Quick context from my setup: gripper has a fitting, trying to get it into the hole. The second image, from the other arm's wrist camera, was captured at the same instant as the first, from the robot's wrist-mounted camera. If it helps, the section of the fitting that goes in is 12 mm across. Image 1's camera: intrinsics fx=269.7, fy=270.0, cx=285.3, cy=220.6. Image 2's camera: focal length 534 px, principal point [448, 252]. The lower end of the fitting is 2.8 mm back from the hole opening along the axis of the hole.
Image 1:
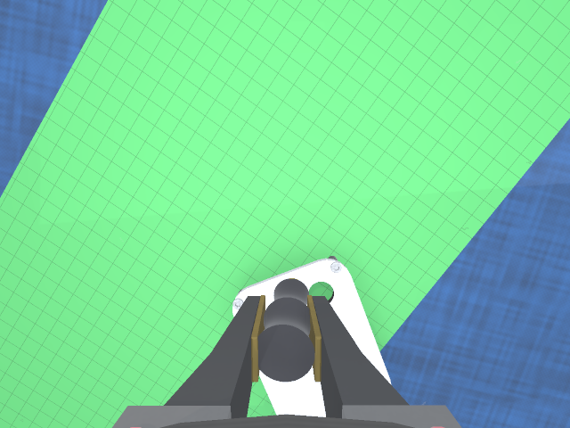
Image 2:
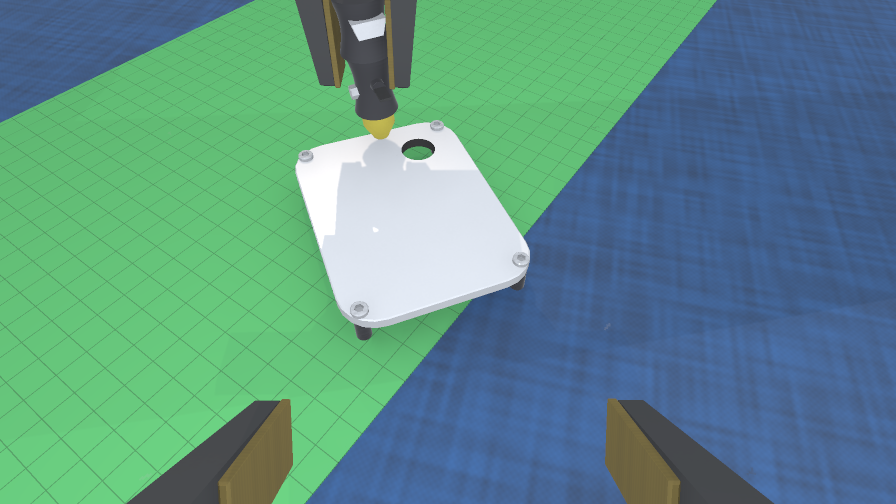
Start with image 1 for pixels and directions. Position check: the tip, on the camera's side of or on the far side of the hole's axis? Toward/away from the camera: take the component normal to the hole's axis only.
Camera's side

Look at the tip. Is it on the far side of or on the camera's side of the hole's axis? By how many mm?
Camera's side, 7.4 mm

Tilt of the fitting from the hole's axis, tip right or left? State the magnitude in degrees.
Right, 3°

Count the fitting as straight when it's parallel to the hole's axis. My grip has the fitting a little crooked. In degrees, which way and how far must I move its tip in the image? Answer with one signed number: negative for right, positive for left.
3°

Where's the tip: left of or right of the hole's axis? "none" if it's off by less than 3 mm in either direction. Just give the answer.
Left

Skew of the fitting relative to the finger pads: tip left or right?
Right

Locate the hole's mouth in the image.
[321, 293]

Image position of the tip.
[292, 285]

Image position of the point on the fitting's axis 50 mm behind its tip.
[284, 344]

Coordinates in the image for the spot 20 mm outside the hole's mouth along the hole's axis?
[326, 312]

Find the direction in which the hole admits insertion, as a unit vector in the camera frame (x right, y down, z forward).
[0.02, -0.13, 0.99]

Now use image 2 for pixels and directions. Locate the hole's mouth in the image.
[418, 149]

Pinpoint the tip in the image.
[381, 134]

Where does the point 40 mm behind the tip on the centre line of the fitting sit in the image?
[364, 35]

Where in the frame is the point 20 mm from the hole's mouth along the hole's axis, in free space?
[416, 104]

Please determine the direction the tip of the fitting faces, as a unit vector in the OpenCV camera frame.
[0.04, 0.65, 0.76]

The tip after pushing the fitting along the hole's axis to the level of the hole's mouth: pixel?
[381, 140]

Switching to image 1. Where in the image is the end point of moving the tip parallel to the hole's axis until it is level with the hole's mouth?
[292, 283]

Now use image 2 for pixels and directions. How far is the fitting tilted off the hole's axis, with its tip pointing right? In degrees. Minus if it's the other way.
3

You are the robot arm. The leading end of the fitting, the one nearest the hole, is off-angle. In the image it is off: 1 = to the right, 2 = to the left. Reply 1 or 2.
1
